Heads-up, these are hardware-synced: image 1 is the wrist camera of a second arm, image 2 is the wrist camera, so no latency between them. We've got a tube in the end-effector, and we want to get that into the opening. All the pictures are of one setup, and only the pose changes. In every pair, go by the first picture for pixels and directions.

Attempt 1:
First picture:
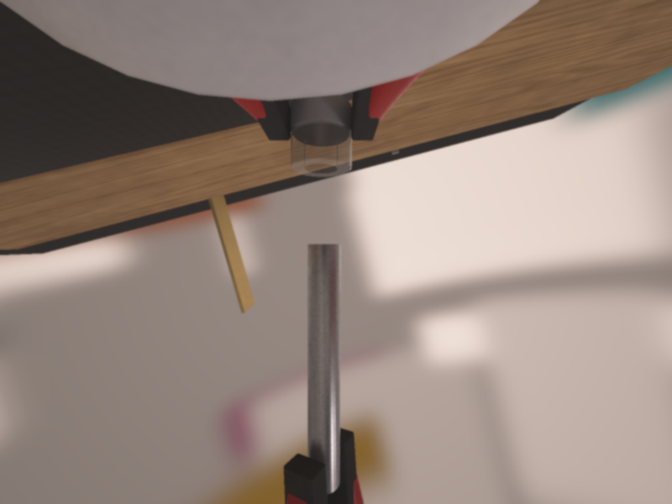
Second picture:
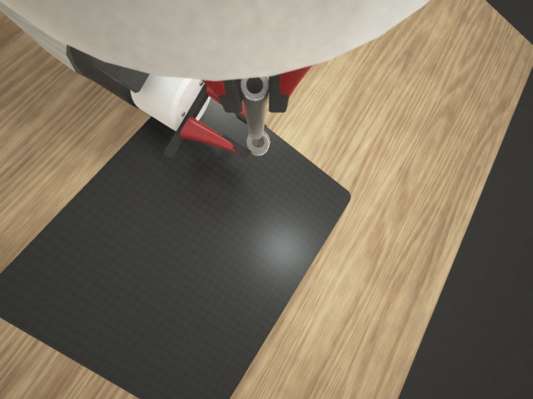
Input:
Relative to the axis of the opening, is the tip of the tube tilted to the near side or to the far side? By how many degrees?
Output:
0°
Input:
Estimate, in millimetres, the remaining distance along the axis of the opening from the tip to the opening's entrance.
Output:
28.7 mm

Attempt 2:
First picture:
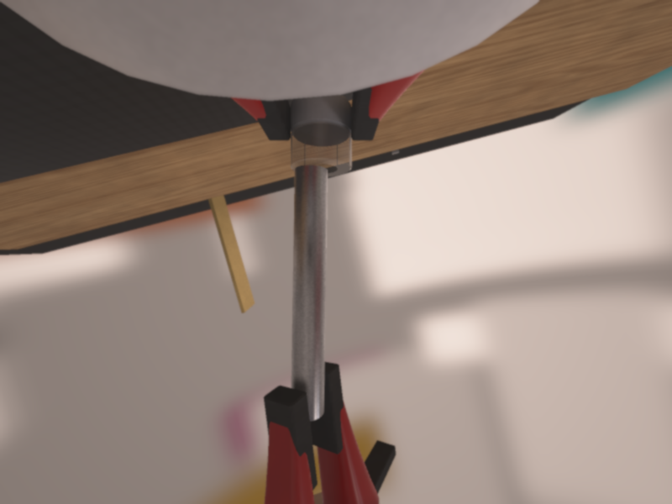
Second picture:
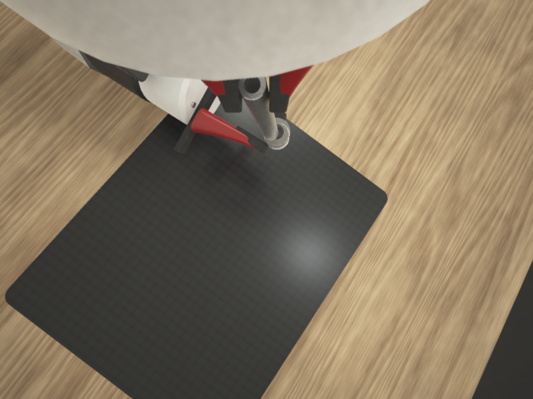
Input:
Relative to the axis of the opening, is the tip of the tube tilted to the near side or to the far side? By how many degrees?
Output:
far side, 1°
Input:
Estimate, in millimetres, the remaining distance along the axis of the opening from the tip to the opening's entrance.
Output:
1.4 mm

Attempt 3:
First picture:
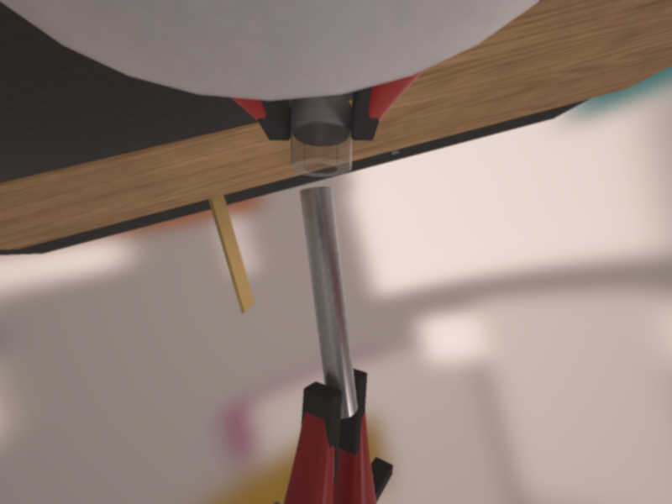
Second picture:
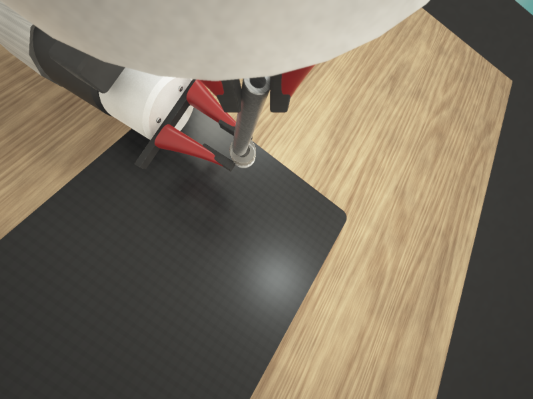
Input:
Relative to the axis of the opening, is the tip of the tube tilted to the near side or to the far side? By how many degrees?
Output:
near side, 5°
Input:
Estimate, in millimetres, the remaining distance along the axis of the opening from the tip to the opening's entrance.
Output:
8.1 mm
